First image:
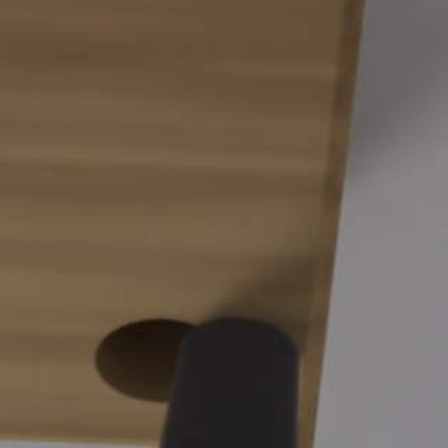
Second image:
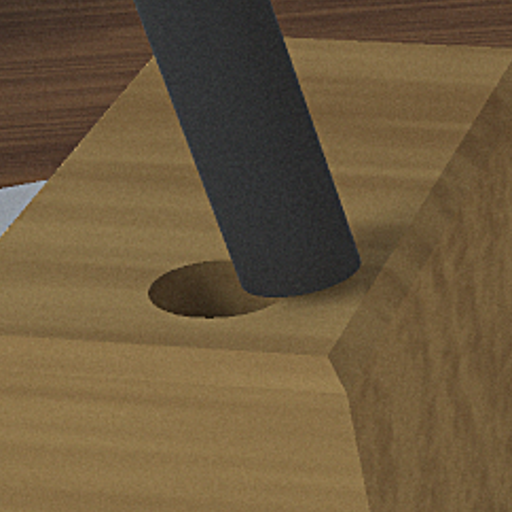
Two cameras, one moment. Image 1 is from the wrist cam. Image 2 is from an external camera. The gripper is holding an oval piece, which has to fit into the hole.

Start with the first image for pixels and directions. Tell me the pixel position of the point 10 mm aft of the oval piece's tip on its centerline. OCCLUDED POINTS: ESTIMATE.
(230, 432)
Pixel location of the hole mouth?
(161, 361)
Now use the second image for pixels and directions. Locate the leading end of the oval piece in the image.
(301, 272)
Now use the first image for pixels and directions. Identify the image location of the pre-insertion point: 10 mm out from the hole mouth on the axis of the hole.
(163, 440)
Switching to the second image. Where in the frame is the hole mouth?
(219, 288)
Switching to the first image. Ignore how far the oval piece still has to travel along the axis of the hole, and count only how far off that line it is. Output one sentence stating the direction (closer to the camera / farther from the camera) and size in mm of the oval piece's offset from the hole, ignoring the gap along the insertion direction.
The oval piece is 0.7 mm closer to the camera.
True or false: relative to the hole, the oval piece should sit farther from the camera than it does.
True
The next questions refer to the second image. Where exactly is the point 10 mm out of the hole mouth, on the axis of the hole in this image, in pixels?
(192, 169)
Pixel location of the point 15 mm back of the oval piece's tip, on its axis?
(235, 92)
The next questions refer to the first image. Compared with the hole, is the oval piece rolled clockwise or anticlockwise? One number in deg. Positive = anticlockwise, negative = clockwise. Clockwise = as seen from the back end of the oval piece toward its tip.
+2.8
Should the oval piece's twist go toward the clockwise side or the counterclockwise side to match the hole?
clockwise
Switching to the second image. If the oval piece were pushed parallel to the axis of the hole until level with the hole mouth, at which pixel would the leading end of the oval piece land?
(302, 281)
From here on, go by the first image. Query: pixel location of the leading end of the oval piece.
(239, 353)
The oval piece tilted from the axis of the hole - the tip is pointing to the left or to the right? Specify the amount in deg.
right, 8.0°
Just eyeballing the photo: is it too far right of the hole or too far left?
It's too far right.
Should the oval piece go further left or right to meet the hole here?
left
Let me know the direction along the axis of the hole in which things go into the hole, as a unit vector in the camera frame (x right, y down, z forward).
[0.00, -0.33, 0.94]
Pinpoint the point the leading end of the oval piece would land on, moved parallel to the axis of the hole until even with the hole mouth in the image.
(238, 347)
